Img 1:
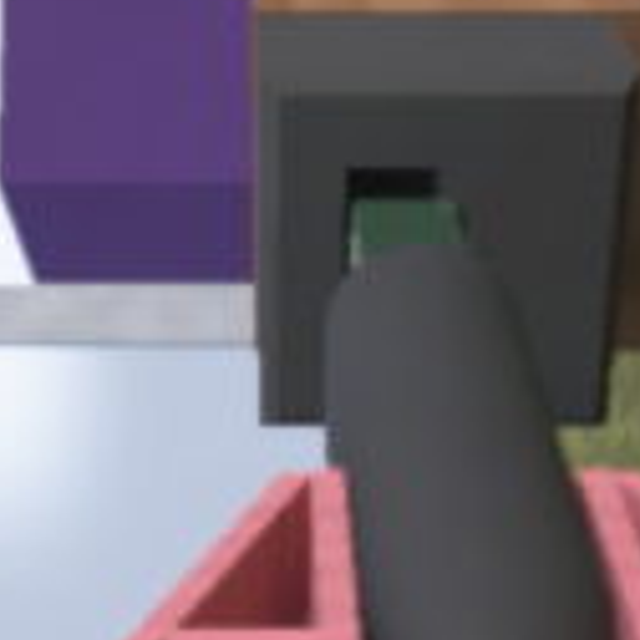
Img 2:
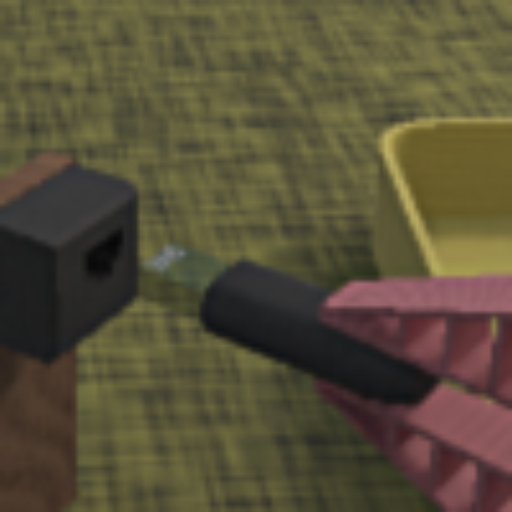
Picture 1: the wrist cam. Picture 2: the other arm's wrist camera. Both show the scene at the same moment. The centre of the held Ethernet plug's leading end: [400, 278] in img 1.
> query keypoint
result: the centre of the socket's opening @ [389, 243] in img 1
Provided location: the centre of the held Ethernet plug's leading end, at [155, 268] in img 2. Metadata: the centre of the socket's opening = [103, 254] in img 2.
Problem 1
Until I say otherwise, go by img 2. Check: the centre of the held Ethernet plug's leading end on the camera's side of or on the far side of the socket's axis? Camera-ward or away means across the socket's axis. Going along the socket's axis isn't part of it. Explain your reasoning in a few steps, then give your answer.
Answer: Img 2: tip at [155, 268], socket at [103, 254]
Img 1: tip at [400, 278], socket at [389, 243]
Let g be the gap along the axis, d the offset away from img 2's camera, and s the offset downward in img 2
s ≈ -1.0 mm
In img 2 it looks 10.0 mm out along the axis: 0.87 g + 0.5 d = 10.0
In img 1 it looks 2.5 mm out along the axis: 0.37 g - 0.63 d + 0.68 s = 2.5
Solving: g = 10.8 mm, d = 1.3 mm
Answer: far side
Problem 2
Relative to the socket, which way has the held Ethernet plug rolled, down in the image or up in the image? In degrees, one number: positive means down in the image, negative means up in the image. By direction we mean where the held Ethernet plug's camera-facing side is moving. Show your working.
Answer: Across its tip, its midline runs from [155, 288] to [155, 248]
Matched to the socket, that would run from [155, 288] to [155, 248]
So it's rolled about 0°
Answer: 0
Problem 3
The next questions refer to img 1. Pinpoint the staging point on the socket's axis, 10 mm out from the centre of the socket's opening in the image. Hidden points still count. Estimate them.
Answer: [398, 297]
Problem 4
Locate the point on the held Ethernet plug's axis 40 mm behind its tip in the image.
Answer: [460, 596]
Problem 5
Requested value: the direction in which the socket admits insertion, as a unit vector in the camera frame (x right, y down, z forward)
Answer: [0.00, -0.45, 0.89]
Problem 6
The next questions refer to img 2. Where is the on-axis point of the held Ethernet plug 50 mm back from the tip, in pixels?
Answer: [403, 363]
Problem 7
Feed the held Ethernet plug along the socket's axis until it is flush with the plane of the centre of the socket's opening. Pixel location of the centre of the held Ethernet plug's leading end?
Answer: [108, 251]
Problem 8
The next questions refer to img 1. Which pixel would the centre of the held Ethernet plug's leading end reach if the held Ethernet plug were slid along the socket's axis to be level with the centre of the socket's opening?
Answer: [390, 222]
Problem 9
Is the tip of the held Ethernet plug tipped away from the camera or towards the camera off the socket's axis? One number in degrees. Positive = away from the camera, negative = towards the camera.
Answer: 0
